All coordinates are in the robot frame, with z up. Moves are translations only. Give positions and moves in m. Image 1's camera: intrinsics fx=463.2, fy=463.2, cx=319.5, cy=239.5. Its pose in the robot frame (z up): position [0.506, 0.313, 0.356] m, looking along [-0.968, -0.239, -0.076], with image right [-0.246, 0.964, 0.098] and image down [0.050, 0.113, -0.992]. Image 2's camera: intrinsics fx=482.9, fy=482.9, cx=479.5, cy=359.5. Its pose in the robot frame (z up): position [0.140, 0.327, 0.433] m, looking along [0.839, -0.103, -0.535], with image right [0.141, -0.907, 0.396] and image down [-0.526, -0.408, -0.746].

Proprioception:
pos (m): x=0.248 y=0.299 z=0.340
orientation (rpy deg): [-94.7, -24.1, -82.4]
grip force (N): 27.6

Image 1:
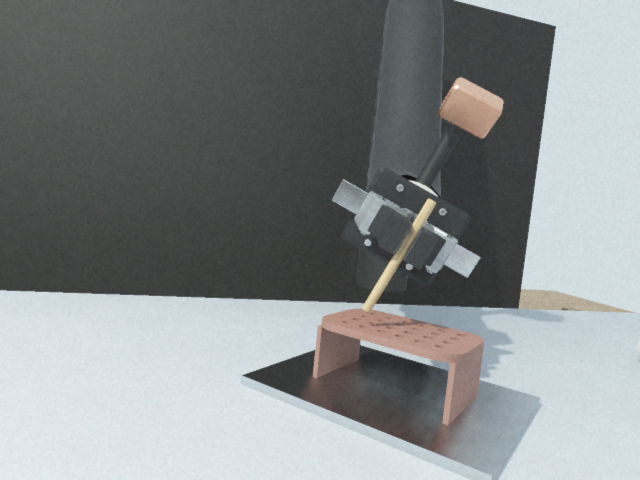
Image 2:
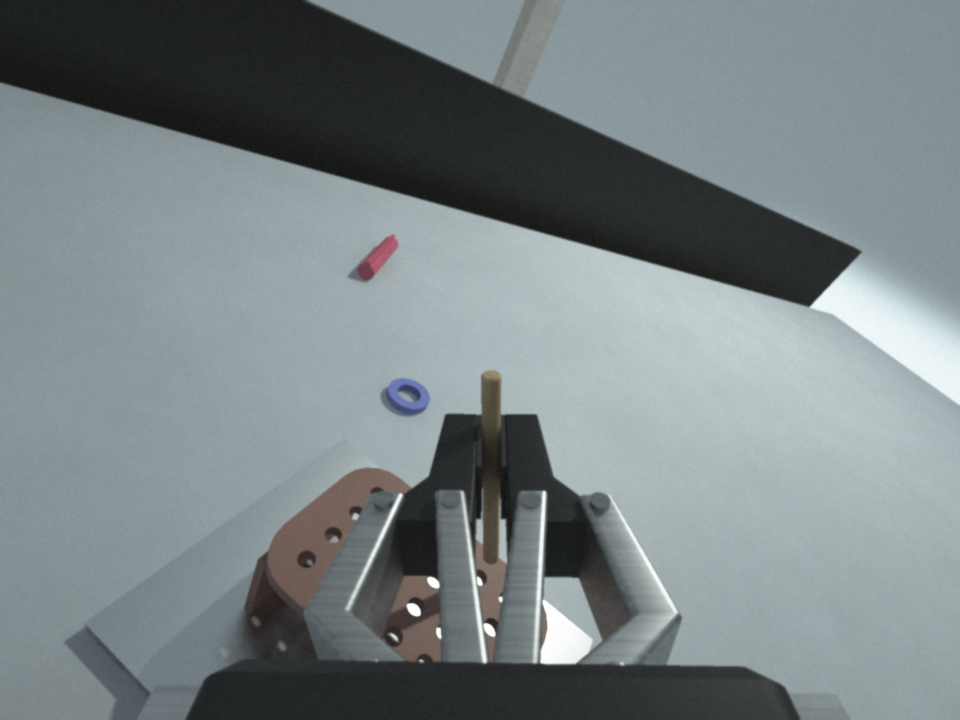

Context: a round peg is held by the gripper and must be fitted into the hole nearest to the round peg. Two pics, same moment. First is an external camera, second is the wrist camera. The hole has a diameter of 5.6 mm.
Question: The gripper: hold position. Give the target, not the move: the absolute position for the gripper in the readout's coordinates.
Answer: x=0.248 y=0.299 z=0.340
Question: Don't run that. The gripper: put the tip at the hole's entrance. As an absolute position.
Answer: x=0.247 y=0.299 z=0.330
